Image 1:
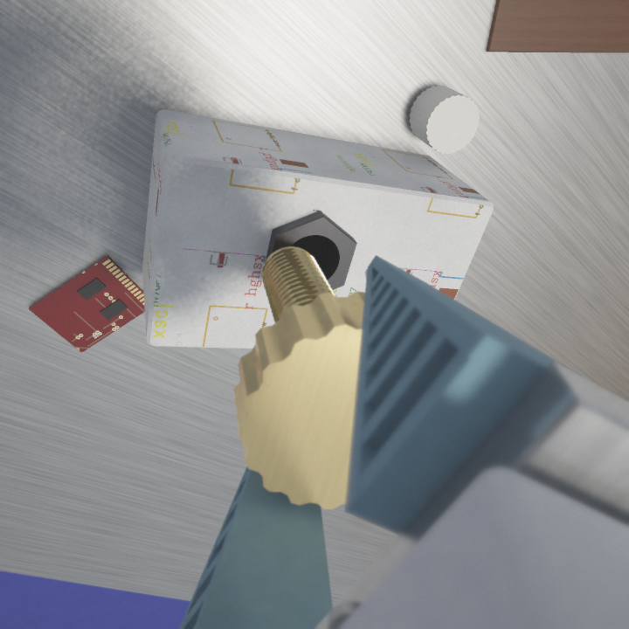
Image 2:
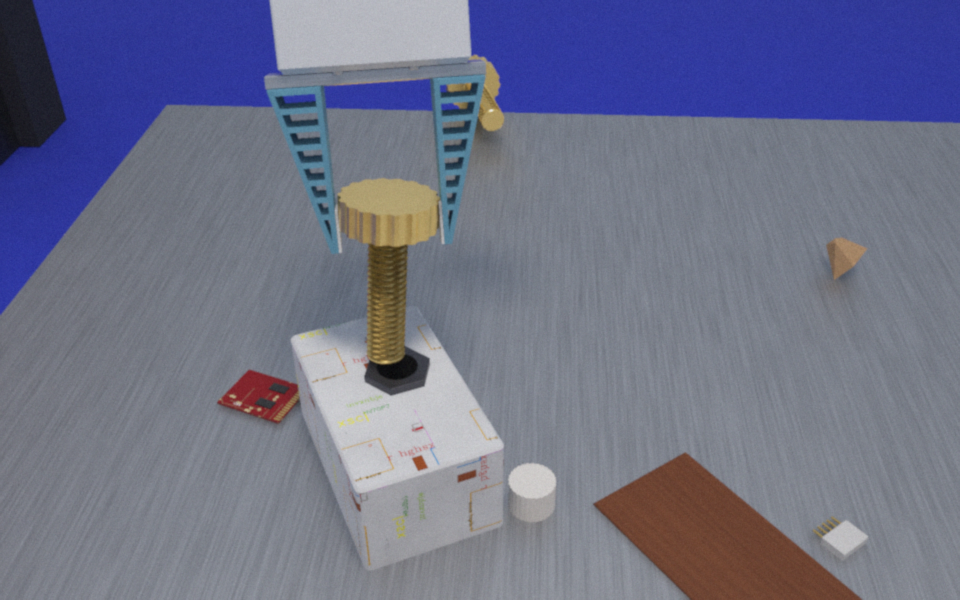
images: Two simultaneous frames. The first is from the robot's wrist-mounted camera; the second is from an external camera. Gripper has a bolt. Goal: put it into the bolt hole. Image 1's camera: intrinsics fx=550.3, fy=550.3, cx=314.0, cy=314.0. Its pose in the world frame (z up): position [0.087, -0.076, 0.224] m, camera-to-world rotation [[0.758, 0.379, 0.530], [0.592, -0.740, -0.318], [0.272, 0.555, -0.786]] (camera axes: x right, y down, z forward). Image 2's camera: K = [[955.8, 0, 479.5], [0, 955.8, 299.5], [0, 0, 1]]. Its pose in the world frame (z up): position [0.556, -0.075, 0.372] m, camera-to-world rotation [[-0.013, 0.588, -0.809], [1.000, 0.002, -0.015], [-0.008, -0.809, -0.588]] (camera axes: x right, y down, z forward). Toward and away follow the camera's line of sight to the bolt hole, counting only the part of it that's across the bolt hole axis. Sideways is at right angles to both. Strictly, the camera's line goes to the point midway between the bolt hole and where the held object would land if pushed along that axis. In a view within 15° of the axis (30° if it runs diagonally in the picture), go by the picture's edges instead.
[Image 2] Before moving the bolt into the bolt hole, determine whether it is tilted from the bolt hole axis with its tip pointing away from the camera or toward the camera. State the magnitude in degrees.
Toward, 8.1 deg
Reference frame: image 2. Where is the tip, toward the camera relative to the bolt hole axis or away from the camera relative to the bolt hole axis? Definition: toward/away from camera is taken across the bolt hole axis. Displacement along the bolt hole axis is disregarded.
Away
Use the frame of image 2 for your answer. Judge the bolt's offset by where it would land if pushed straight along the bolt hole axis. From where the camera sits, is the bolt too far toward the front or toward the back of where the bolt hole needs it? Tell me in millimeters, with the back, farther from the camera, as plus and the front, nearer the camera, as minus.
+6.9 mm
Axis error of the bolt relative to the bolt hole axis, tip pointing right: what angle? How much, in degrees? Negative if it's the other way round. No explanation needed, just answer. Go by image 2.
-5.2
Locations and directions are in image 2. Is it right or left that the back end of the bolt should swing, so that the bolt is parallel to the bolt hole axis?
Left
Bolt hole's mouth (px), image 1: (311, 261)
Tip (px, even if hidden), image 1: (289, 271)
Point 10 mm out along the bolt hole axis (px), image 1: (319, 275)
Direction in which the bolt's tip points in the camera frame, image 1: [-0.19, -0.44, 0.88]
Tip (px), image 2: (385, 354)
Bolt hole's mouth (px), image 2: (397, 366)
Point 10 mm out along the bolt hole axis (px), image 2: (396, 351)
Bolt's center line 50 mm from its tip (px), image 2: (387, 266)
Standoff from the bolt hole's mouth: 2.6 mm
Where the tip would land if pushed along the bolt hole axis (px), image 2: (385, 358)
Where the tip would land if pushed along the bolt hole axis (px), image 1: (287, 268)
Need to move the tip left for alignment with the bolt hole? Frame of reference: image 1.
No
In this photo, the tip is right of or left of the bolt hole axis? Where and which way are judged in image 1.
Left
